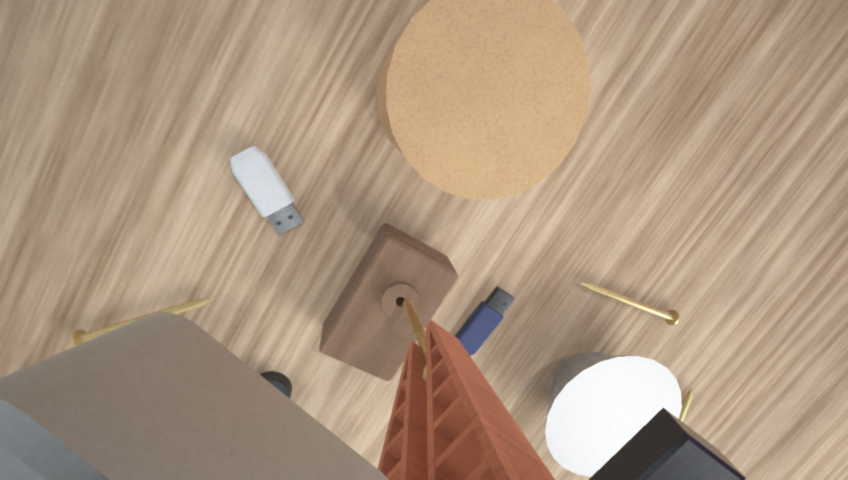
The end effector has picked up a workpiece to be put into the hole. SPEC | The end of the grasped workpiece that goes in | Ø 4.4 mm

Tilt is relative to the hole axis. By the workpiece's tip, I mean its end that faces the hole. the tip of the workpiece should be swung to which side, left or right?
right
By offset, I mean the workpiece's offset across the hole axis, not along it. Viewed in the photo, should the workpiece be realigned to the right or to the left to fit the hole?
Left
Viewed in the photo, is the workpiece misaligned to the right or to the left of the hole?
Right
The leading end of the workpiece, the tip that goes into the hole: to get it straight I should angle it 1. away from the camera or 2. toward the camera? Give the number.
2
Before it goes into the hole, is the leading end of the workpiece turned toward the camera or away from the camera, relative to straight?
away
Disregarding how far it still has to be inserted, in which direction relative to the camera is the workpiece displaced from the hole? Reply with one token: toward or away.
toward
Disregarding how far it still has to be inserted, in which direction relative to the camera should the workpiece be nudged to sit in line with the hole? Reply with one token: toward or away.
away
